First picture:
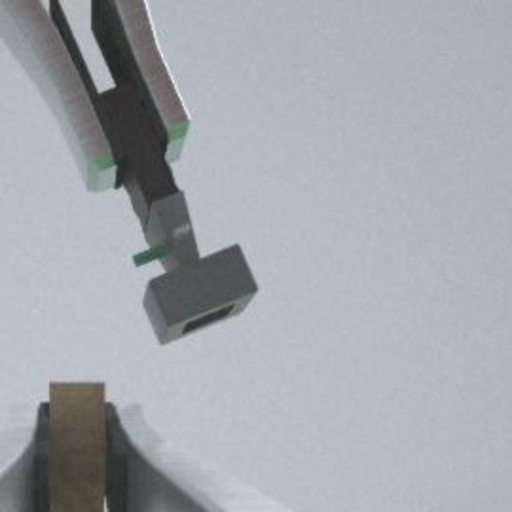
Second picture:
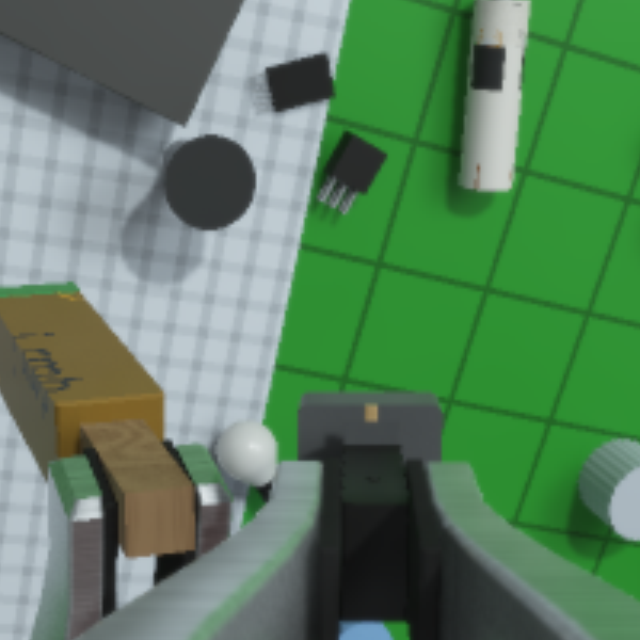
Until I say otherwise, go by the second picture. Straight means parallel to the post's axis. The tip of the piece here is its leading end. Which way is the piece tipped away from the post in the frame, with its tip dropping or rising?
dropping
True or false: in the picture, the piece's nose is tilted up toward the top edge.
False
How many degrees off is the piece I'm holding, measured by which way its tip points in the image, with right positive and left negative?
22°
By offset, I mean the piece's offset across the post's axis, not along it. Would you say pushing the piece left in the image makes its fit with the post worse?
No
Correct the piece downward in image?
Yes
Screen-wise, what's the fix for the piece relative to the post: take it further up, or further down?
Take it further down on the screen.
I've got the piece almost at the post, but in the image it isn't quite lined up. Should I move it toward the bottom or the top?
bottom
